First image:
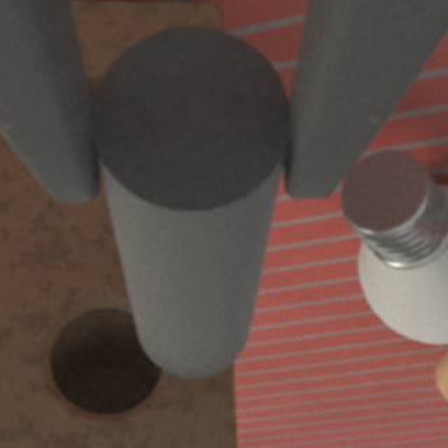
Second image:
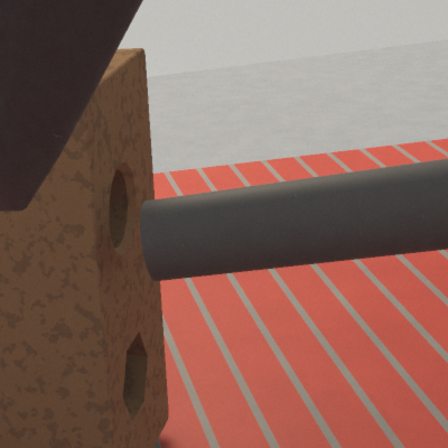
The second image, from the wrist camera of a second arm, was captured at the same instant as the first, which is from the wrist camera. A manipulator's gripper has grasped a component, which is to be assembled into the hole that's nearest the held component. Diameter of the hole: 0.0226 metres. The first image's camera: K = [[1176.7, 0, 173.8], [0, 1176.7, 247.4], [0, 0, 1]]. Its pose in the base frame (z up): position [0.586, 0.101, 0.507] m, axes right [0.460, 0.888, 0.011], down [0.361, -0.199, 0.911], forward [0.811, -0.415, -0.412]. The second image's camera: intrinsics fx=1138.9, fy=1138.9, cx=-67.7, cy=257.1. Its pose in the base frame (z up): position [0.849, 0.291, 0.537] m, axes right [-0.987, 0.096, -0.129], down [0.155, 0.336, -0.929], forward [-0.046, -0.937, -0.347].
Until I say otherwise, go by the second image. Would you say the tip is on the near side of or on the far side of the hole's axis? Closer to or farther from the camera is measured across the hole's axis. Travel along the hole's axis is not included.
Near side
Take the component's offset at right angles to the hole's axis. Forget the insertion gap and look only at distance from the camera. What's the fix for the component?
Move it away from the camera.
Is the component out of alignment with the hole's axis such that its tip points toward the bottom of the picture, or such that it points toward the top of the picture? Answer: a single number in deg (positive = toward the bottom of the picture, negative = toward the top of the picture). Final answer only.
9
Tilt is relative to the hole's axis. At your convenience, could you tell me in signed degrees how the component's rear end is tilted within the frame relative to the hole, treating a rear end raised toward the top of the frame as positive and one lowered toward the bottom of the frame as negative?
+9°
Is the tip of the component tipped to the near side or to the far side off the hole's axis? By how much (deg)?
1° to the near side
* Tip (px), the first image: (193, 321)
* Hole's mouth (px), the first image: (106, 357)
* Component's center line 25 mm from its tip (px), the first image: (193, 288)
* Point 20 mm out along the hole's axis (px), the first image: (107, 321)
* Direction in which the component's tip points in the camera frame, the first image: [0.02, 0.28, 0.96]
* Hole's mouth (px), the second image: (123, 208)
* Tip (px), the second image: (151, 240)
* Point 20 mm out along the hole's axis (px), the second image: (192, 210)
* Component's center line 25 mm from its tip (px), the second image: (245, 229)
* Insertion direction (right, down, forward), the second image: [-0.90, -0.04, 0.44]
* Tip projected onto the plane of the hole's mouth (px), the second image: (106, 239)
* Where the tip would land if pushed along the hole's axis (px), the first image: (189, 343)
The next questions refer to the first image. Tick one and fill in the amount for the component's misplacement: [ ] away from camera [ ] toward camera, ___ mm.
Away from camera, 4.8 mm
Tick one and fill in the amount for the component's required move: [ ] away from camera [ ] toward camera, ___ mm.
Toward camera, 4.8 mm
